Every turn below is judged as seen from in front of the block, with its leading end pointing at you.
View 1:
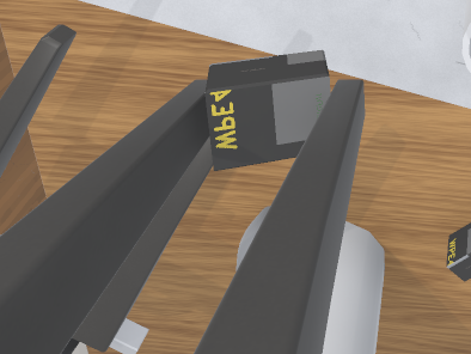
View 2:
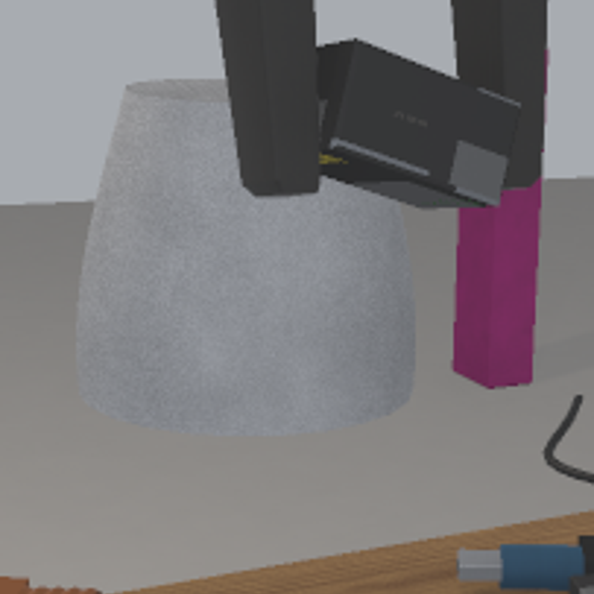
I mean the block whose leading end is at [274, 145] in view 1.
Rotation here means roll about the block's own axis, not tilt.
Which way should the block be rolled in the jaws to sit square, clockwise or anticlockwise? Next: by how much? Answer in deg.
17° anticlockwise
